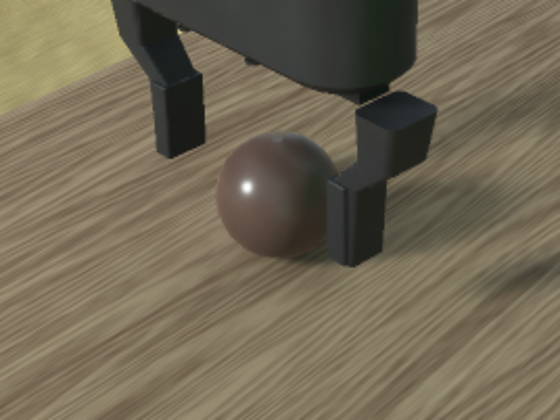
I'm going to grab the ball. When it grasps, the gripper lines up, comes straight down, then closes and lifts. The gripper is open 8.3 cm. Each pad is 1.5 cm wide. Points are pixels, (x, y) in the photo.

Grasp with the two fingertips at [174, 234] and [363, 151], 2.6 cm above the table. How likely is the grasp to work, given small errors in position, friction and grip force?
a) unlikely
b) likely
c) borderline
b
